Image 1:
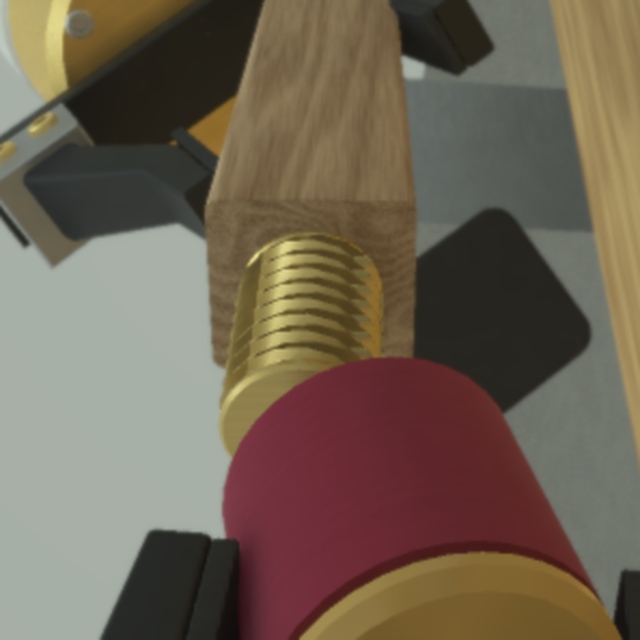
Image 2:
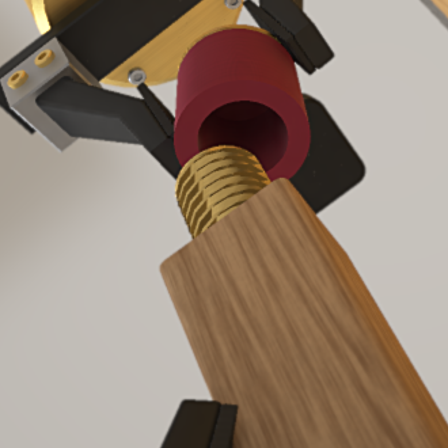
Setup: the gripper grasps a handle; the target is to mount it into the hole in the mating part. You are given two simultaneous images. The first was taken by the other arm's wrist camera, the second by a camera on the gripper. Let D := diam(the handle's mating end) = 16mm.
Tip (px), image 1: [300, 431]
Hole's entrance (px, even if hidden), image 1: [373, 490]
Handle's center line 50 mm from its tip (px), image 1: [322, 161]
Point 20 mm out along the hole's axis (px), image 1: [333, 369]
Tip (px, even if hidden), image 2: [218, 182]
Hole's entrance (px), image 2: [243, 140]
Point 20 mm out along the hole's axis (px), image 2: [248, 200]
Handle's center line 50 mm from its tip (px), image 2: [325, 393]
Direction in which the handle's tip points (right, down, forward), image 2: [-0.42, -0.48, 0.77]
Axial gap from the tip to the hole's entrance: 13 mm
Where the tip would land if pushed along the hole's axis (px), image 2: [217, 142]
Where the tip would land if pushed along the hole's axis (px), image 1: [323, 520]
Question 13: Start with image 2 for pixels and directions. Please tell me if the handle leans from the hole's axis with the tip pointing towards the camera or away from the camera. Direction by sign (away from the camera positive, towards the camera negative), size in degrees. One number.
-1
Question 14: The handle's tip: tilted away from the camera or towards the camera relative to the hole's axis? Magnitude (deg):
Towards, 1°
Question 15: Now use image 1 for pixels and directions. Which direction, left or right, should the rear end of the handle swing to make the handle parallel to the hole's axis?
Left
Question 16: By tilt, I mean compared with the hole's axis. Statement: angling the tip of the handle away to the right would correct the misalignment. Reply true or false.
true
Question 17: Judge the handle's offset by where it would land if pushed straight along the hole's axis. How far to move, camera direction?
1 mm toward the camera.
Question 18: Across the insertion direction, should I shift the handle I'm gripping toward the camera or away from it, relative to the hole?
I should shift it toward the camera.
